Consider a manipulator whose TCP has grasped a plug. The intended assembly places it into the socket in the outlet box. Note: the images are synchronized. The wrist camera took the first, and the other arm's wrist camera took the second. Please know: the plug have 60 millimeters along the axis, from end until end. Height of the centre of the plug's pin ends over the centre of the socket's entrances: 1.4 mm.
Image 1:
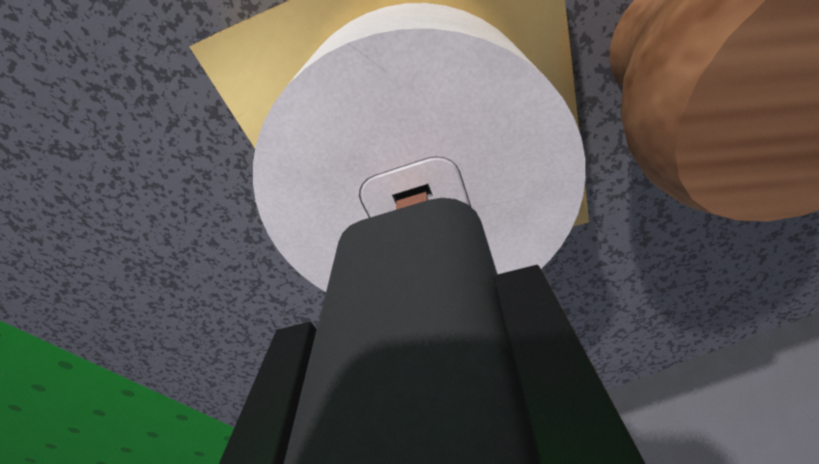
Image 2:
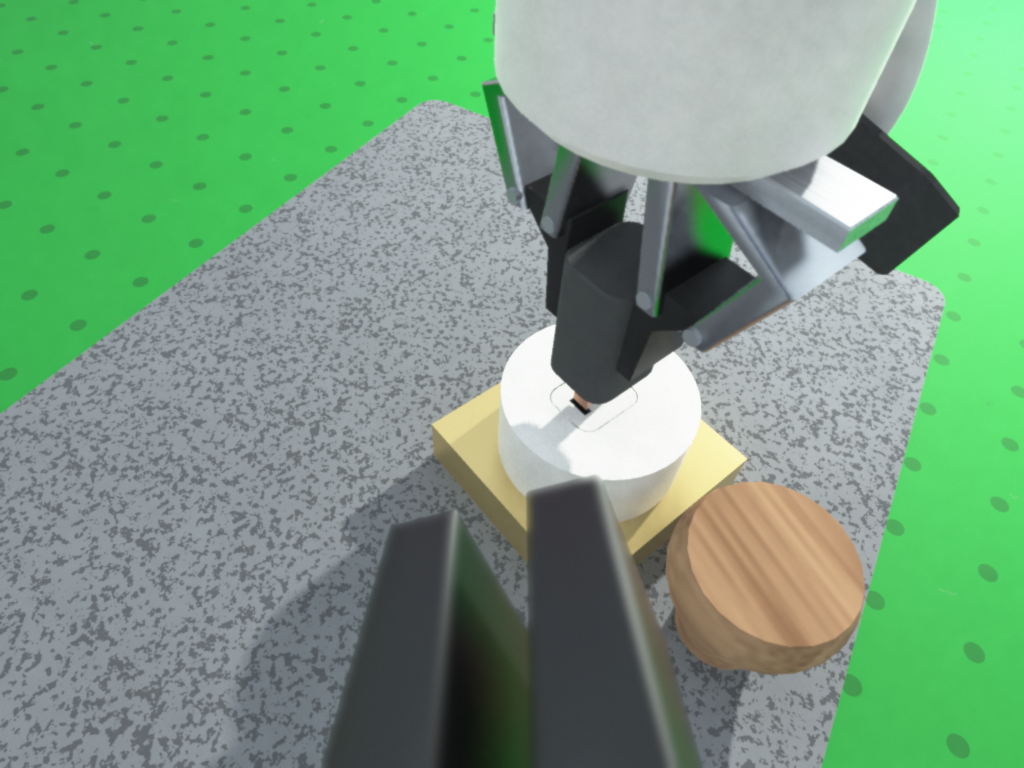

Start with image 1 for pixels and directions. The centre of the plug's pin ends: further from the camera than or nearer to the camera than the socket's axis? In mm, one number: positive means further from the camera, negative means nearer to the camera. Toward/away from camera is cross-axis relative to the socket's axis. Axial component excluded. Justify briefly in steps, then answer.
Image 1: leading end at (422, 222), socket at (422, 219)
Image 2: leading end at (594, 394), socket at (594, 396)
Let g be the gap along the axis, d the offset away from image 1's camera, and s the offset to the right in image 1
s ≈ 0.0 mm
In image 1 it looks 0.7 mm out along the axis: 0.57 g + 0.82 d = 0.7
In image 2 it looks 0.9 mm out along the axis: 0.62 g - 0.47 d - 0.63 s = 0.9
Solving: g = 1.4 mm, d = -0.1 mm
So: -0.1

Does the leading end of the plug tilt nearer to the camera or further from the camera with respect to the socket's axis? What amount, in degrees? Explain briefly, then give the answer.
Leading end at (422, 222)
30 mm back along its center line: (426, 338)
If it were straight, that would be at (426, 337)
The difference has a component of 0.3 px further from the camera
At about 4.22 px/mm, that's 0.3 / 4.22 = 0.1 mm
Its back end leans asin(0.1 / 30) = 0° that way
So: 0°

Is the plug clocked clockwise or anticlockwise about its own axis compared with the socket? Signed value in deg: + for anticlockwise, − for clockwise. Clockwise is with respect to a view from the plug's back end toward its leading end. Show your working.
Across its leading end, its midline runs from (408, 226) to (436, 218)
Matched to the socket, that would run from (408, 226) to (436, 218)
So it's rolled about 0°
So: 0
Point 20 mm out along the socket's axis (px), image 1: (424, 285)
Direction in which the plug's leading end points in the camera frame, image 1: [0.01, -0.60, 0.80]
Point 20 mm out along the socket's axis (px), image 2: (603, 358)
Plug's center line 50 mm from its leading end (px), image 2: (620, 285)
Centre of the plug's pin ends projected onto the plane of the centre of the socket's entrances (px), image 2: (594, 396)
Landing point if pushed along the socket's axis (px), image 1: (422, 218)
